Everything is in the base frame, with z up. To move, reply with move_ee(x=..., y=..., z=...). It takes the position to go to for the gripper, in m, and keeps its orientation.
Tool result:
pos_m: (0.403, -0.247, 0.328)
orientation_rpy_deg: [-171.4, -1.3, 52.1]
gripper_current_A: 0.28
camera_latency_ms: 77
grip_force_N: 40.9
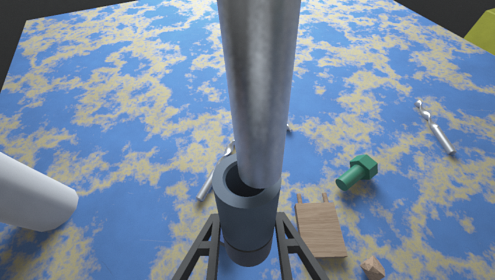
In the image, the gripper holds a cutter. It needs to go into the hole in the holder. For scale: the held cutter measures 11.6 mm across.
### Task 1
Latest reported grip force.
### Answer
40.9 N
